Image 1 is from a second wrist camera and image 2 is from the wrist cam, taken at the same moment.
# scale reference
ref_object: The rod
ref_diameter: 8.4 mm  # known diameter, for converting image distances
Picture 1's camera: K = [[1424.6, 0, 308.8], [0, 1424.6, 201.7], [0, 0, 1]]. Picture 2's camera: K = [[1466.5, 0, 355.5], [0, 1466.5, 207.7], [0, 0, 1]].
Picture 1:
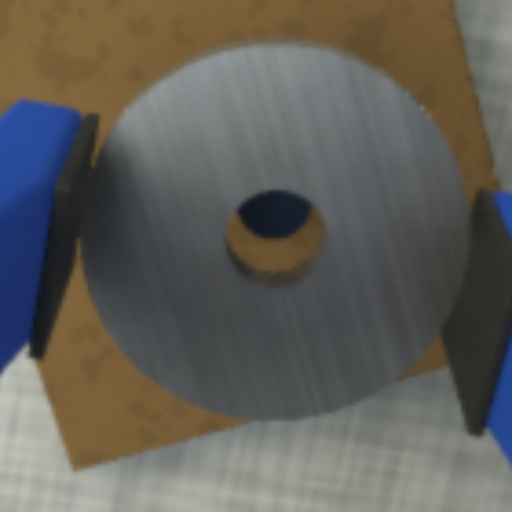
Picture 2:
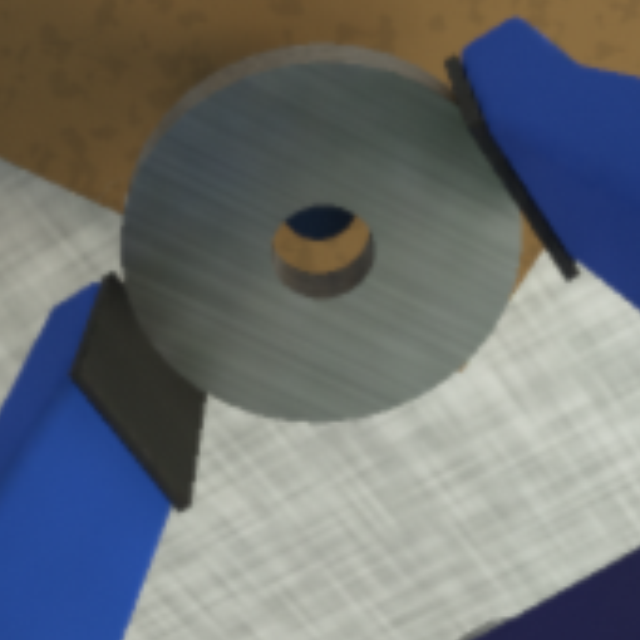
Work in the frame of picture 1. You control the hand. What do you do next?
It's lined up and straight, so push it straight on.
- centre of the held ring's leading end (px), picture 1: (274, 224)
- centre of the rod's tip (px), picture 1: (274, 203)
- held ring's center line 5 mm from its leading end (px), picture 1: (276, 237)
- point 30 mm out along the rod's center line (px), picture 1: (283, 284)
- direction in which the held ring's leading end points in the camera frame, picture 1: [-0.06, -0.24, 0.97]
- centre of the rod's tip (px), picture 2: (319, 205)
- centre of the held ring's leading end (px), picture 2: (319, 227)
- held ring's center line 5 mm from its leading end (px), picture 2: (322, 249)
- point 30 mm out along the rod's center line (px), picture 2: (339, 344)
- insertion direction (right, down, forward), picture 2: [-0.08, -0.41, 0.91]
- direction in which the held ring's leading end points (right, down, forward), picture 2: [-0.08, -0.42, 0.91]
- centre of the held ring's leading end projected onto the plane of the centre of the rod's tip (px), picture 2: (315, 200)
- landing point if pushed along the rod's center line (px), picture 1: (272, 208)
